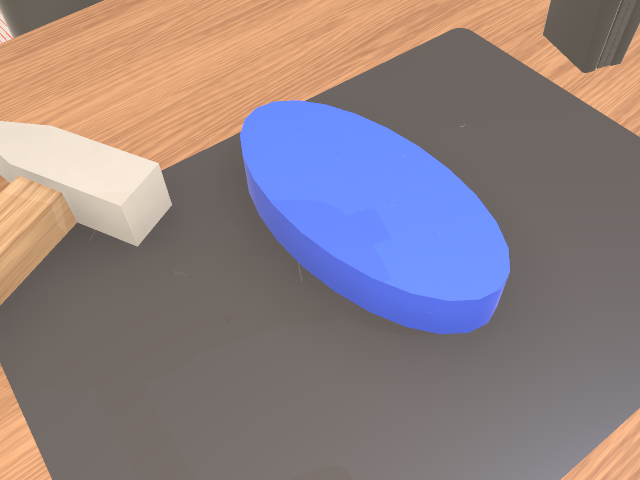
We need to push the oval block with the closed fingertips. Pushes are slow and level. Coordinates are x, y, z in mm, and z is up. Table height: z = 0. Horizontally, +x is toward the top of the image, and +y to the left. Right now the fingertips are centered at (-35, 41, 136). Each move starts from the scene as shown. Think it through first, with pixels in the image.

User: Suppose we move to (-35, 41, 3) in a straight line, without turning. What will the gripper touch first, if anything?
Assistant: Path of the gripper's tip: (581, 47) to (494, 292)
Height above the table: 136 mm to 3 mm
After 109 mm, a finger hits the oval block at (496, 243).
Answer: The oval block

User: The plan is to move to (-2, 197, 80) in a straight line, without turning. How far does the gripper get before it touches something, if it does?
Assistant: Path of the gripper's tip: (581, 47) to (136, 124)
Height above the table: 136 mm to 80 mm
Nothing is in the way.
Answer: All the way
